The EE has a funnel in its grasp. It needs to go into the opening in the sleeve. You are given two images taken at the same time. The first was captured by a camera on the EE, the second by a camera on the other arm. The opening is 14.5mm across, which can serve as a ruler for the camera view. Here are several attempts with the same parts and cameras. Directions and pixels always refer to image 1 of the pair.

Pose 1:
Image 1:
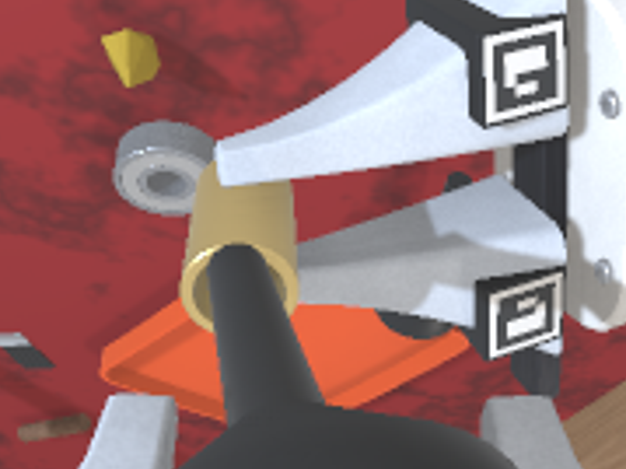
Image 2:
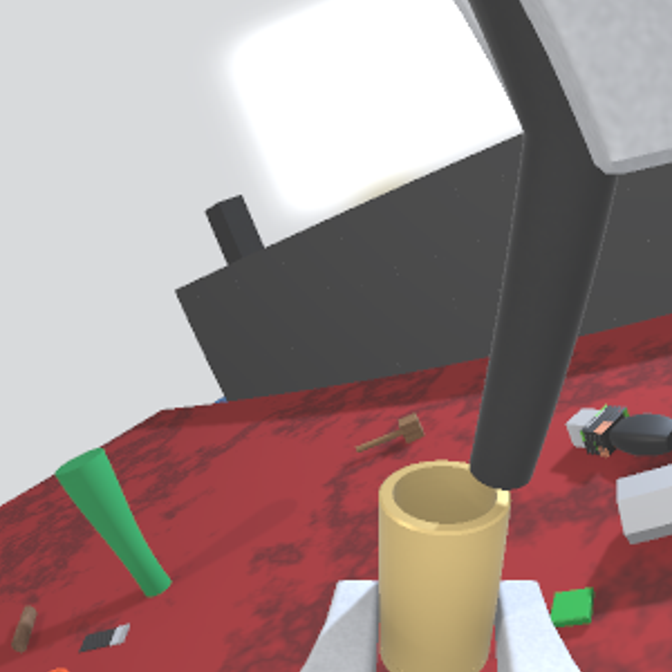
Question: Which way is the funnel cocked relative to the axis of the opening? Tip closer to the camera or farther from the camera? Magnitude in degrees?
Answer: farther, 7 degrees

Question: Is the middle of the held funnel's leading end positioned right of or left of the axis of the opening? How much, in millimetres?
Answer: left, 0.6 mm
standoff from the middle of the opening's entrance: 4.3 mm

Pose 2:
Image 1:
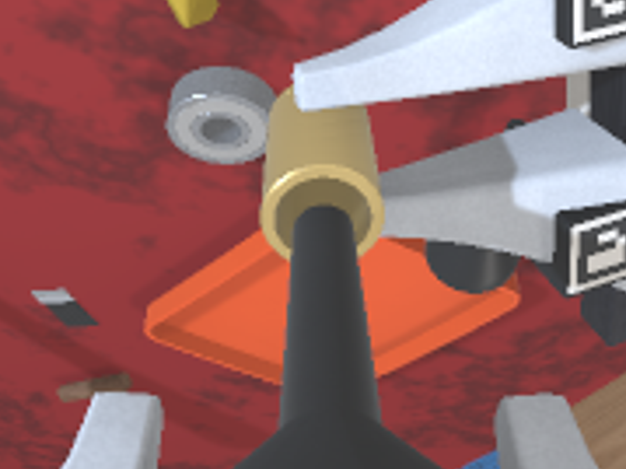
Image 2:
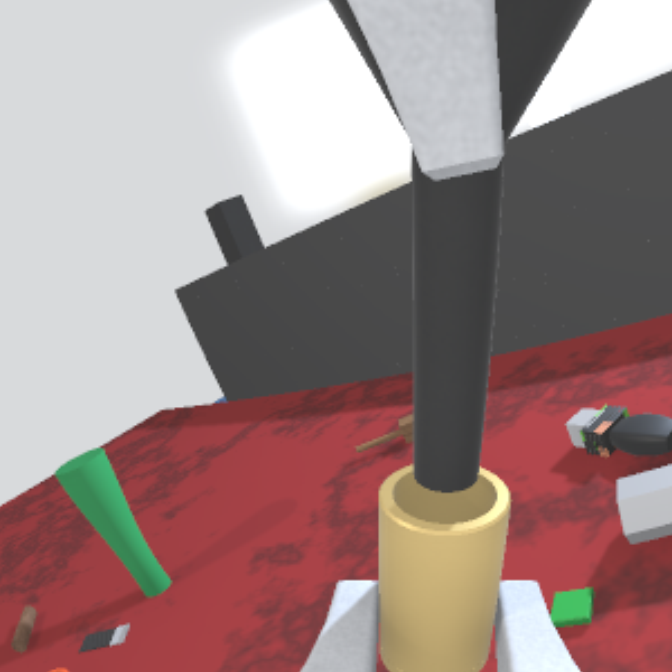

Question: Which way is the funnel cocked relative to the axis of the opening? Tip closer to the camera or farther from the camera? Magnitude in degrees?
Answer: 0 degrees

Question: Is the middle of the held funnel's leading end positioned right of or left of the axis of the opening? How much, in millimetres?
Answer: 0.0 mm
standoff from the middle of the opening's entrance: 3.1 mm

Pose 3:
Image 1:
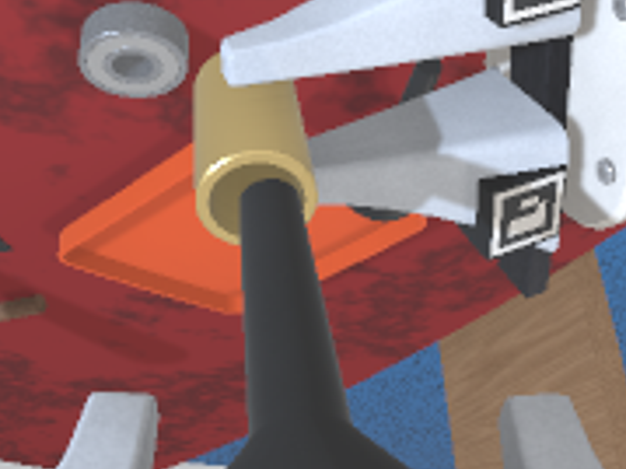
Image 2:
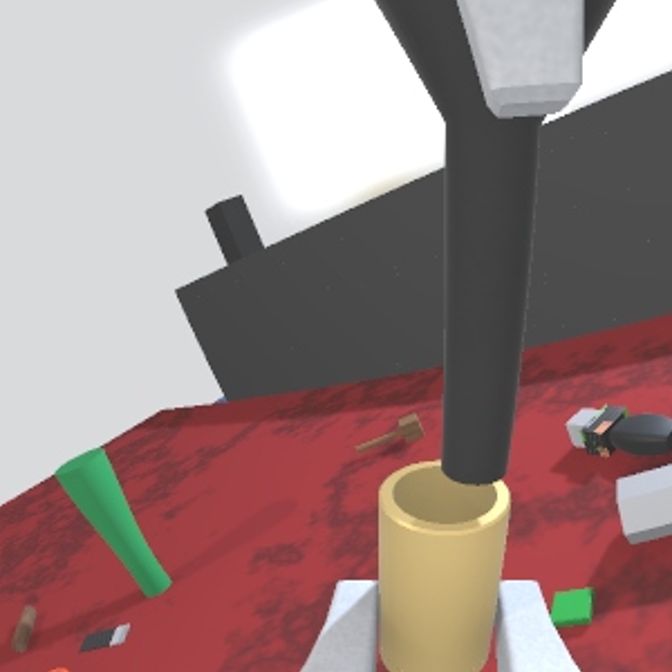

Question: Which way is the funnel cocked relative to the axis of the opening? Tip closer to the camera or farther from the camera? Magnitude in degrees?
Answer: 0 degrees

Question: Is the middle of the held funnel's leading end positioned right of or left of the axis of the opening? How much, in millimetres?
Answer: right, 1.8 mm
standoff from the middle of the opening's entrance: 5.3 mm

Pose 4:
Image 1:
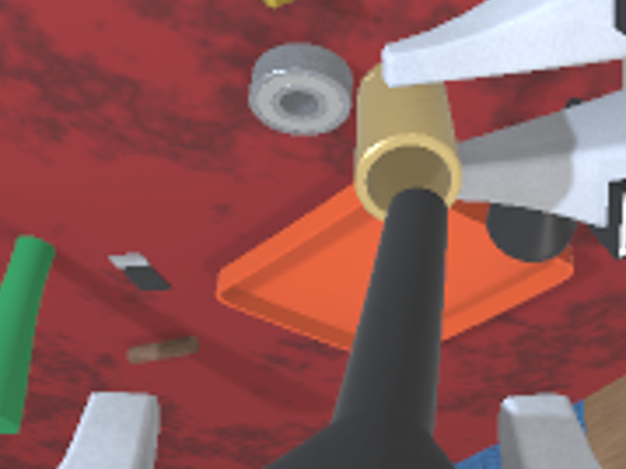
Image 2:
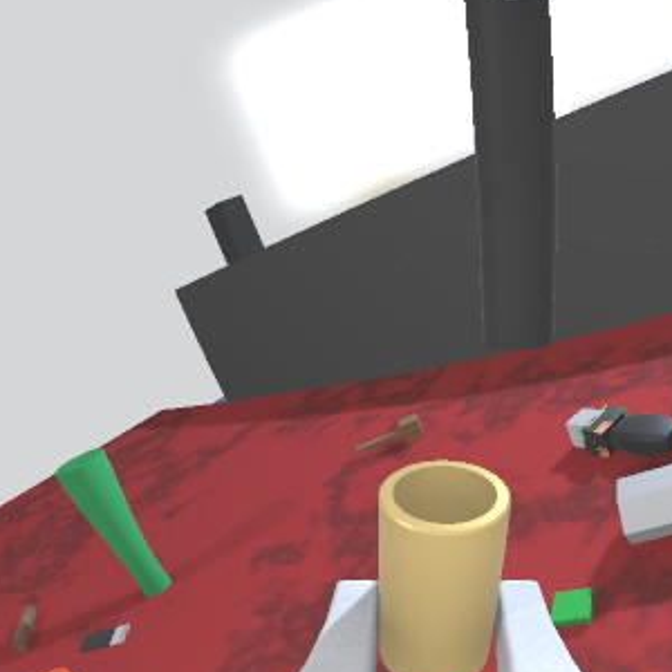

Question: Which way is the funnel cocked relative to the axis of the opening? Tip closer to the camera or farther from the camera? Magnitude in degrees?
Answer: closer, 2 degrees

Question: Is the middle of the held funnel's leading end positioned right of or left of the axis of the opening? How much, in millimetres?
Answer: right, 1.0 mm
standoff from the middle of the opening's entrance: 22.8 mm

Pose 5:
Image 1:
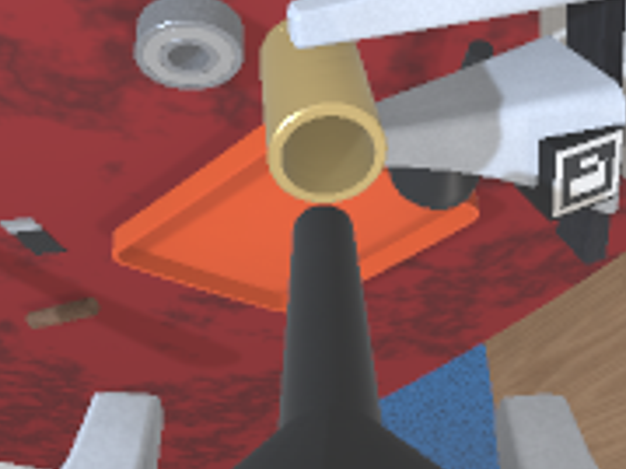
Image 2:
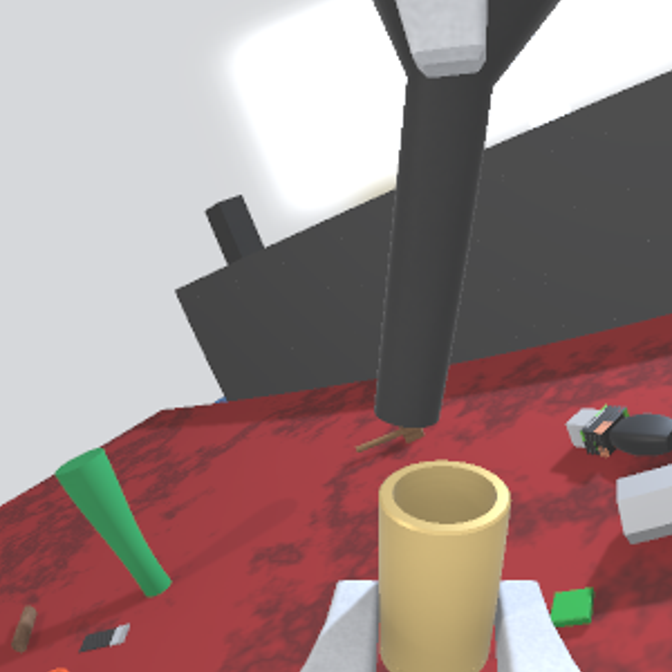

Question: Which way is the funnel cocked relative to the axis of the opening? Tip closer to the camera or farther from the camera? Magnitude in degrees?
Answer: farther, 6 degrees

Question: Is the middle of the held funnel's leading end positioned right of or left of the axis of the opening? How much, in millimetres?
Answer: left, 2.6 mm
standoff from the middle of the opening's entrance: 11.2 mm

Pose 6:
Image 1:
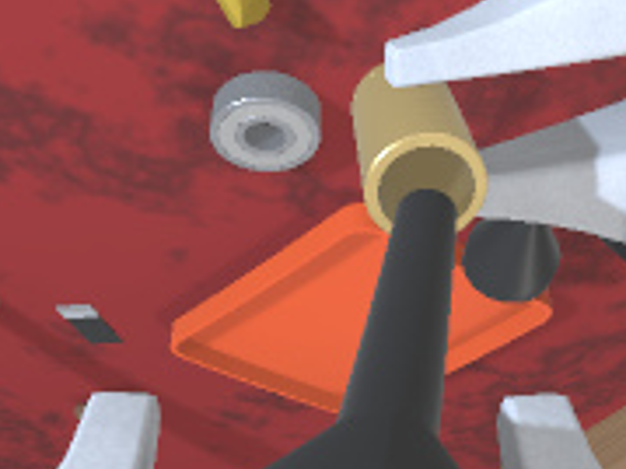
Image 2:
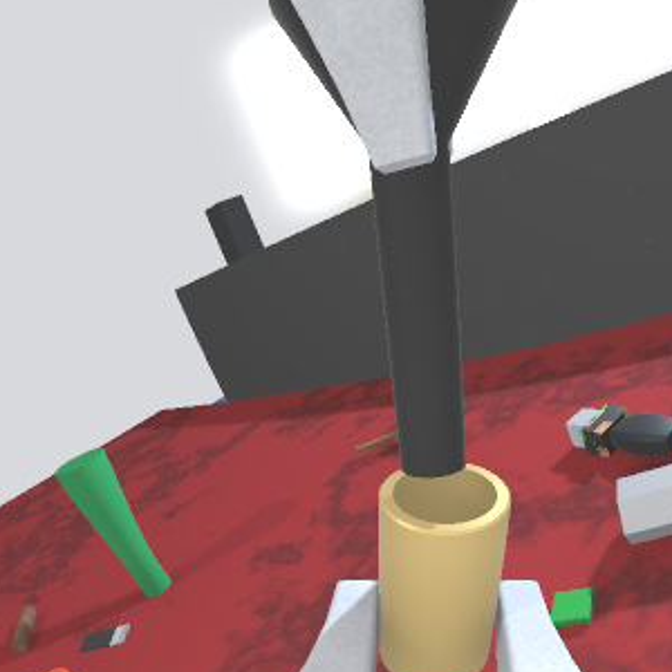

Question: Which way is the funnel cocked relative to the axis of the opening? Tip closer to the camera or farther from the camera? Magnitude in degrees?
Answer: closer, 3 degrees

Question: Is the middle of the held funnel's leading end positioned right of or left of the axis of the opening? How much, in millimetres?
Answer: left, 0.9 mm
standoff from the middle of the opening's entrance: 4.0 mm
